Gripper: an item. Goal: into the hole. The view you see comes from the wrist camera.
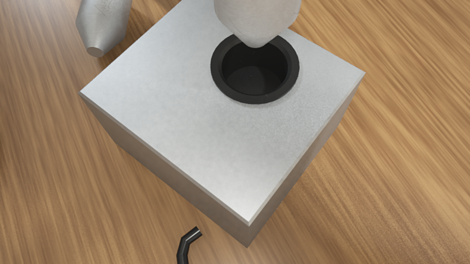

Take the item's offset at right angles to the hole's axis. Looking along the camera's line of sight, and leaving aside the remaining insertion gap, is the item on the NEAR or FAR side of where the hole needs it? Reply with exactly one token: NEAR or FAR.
NEAR
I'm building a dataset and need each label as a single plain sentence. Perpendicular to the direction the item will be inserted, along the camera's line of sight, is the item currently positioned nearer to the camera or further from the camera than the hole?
It is positioned nearer to the camera.
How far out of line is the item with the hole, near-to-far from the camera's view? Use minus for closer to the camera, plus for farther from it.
-4.6 mm
